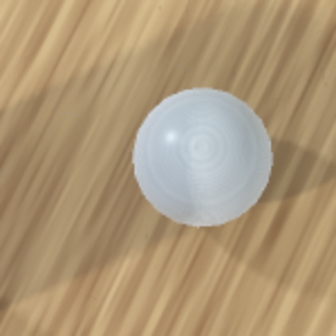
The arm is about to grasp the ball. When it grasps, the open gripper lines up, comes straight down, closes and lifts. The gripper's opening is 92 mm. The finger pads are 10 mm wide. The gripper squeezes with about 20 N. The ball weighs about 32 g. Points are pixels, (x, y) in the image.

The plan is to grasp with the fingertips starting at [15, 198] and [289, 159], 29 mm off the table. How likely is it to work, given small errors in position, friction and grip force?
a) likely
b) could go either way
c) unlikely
a
